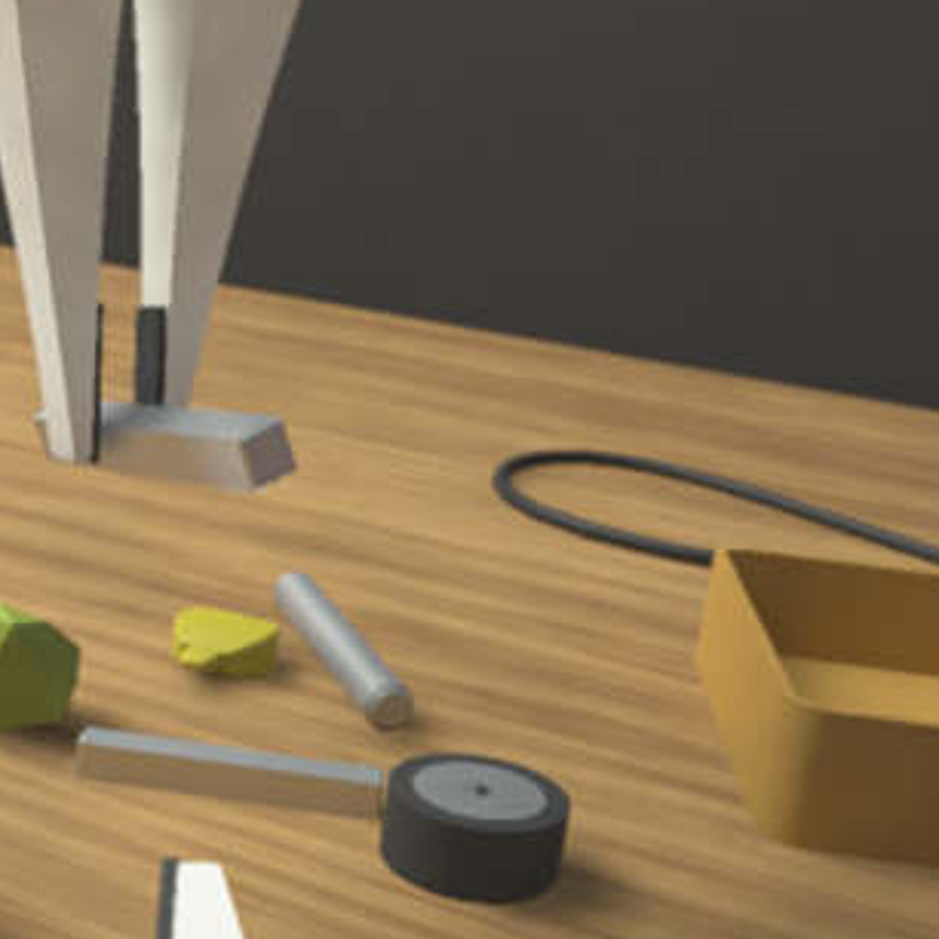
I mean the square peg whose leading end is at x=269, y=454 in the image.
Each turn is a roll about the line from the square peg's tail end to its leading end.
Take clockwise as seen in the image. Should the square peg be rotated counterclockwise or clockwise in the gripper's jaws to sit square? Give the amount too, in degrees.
25 degrees clockwise
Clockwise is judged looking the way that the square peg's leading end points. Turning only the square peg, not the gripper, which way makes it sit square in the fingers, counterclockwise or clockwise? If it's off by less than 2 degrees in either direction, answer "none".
counterclockwise
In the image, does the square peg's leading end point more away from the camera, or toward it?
toward
